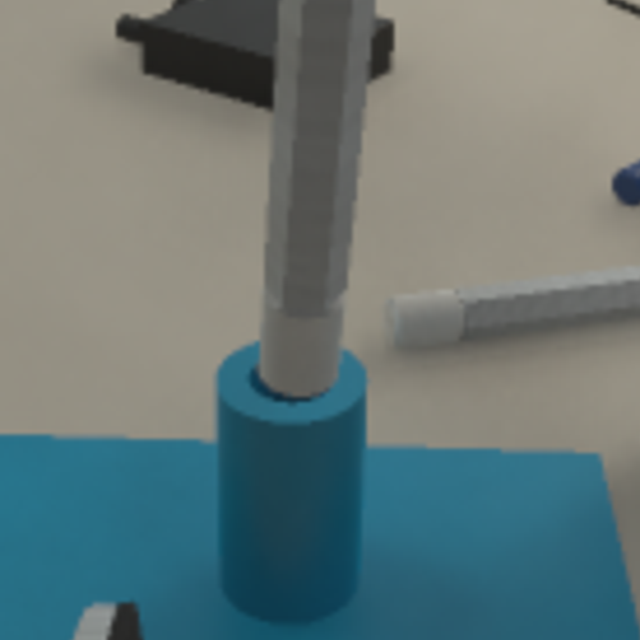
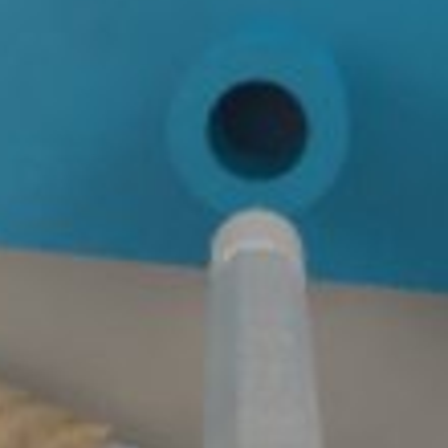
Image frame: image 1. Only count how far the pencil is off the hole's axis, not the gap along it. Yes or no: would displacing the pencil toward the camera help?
No
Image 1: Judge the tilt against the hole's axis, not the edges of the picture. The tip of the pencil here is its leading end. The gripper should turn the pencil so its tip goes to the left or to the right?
So the tip goes to the right.
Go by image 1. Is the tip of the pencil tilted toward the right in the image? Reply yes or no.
no
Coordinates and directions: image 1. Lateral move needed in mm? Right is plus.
-0.9 mm
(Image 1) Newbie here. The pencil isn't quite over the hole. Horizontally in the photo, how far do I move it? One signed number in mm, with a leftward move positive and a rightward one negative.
+0.9 mm
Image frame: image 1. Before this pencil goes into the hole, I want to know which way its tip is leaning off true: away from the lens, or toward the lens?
Away from the lens
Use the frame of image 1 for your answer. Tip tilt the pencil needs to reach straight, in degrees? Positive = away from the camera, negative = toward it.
-8°
